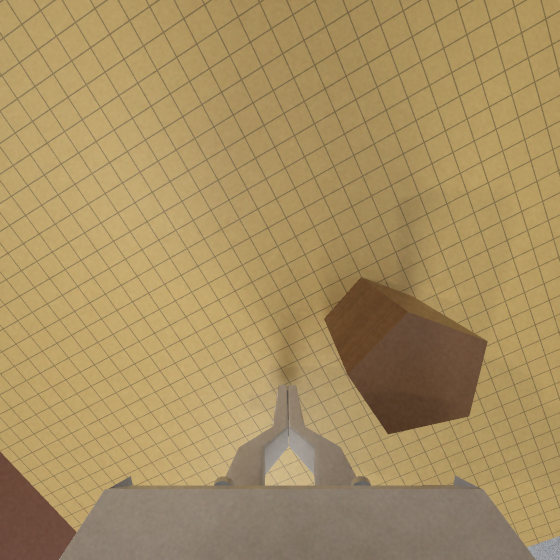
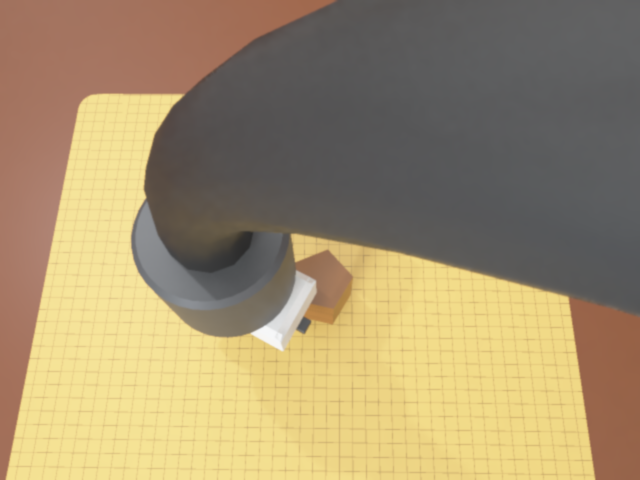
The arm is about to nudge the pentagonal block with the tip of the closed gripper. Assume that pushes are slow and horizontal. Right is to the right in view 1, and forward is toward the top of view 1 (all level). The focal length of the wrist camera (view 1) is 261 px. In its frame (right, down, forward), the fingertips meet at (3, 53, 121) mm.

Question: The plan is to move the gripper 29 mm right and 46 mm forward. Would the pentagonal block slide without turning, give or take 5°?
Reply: No.

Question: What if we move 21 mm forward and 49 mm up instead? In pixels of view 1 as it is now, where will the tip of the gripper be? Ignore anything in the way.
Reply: (292, 447)

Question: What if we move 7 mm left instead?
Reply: (271, 394)
